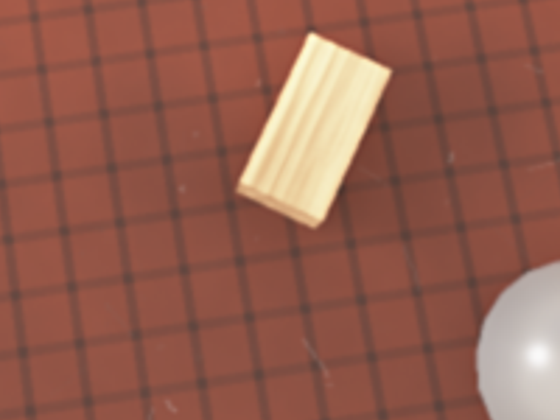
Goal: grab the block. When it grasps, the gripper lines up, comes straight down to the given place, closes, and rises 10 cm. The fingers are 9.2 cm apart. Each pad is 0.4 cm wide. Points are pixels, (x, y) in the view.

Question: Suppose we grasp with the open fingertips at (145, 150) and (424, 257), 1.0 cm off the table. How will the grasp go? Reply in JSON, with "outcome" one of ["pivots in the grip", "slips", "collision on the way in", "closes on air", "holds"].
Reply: {"outcome": "holds"}
